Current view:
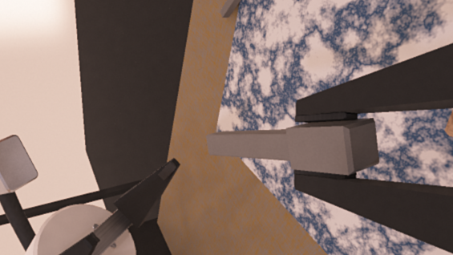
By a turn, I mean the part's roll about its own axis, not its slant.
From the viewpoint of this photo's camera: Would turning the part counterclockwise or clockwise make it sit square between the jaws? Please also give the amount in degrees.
12° clockwise
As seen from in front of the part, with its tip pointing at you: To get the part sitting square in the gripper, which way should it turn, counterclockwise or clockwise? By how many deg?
12° counterclockwise
